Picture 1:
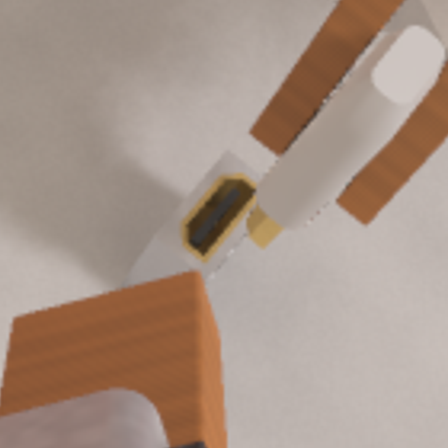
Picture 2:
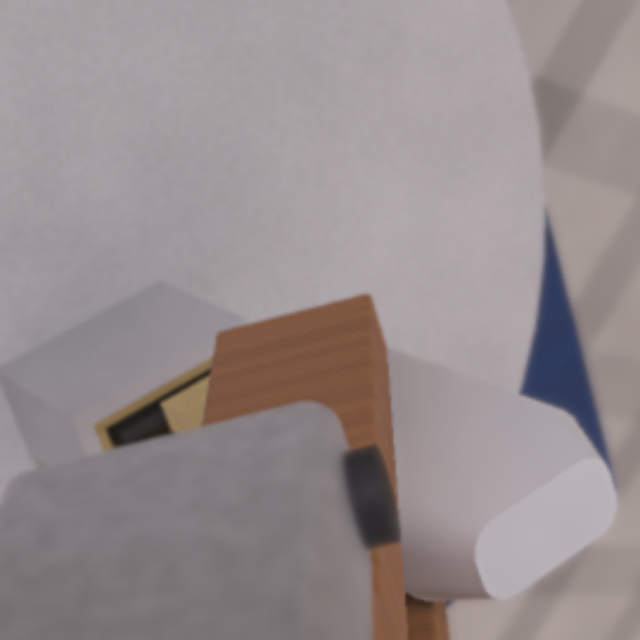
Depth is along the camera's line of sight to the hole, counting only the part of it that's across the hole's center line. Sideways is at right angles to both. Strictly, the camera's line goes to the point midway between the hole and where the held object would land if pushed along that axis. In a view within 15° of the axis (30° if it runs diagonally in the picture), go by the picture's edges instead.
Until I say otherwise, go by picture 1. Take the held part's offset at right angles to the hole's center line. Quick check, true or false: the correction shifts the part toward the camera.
False
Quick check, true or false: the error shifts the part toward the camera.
True
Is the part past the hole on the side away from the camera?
No
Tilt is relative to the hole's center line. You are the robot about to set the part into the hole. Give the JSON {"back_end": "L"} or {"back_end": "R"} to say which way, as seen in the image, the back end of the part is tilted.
{"back_end": "R"}
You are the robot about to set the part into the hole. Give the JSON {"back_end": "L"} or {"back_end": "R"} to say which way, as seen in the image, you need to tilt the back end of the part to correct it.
{"back_end": "L"}
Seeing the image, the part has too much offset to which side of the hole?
The right
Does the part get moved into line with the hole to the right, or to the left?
left
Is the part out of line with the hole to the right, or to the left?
right
